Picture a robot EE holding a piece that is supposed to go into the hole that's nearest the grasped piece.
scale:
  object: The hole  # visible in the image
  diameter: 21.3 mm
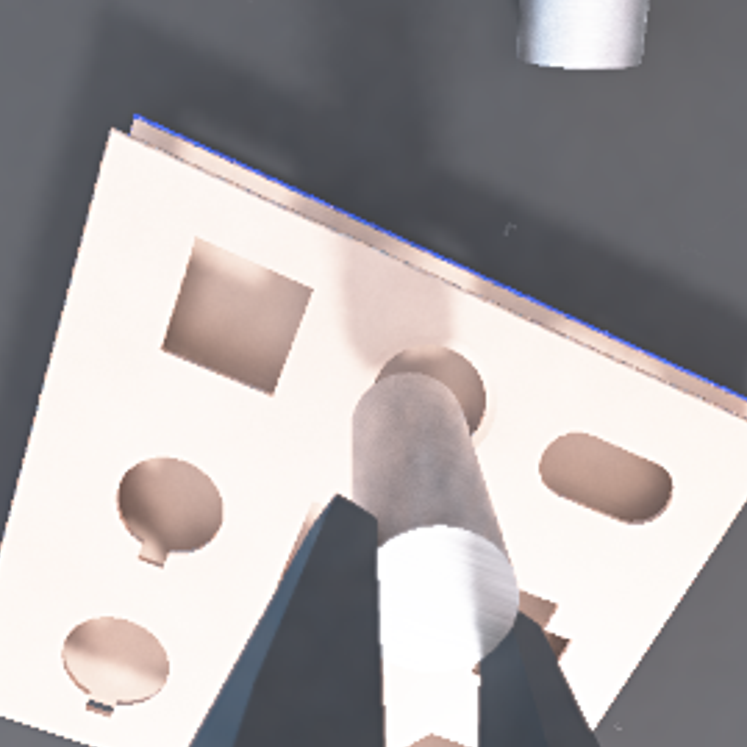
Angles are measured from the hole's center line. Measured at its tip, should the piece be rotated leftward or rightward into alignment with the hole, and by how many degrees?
Rightward, 4°

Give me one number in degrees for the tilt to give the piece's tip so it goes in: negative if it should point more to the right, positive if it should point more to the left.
-4°

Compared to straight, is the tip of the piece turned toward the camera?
No

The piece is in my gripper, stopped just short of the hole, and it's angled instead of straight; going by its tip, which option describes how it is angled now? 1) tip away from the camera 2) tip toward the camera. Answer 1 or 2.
1

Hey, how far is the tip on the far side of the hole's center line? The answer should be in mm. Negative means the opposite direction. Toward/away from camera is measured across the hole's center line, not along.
0.4

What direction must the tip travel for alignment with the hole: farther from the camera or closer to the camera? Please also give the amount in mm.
Closer, 0.4 mm

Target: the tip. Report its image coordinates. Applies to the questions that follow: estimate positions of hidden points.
(408, 429)

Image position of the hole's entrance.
(428, 403)

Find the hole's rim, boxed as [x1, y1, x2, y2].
[371, 346, 486, 456]

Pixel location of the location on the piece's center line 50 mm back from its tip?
(429, 554)

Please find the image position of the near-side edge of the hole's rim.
(430, 346)

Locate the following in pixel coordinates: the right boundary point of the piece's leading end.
(464, 429)

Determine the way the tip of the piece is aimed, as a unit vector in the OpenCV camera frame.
[-0.07, -0.48, 0.87]

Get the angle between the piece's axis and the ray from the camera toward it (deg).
19°

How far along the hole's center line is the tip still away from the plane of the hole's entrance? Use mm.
12.5 mm

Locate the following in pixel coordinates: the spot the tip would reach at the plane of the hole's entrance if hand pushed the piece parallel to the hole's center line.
(409, 404)
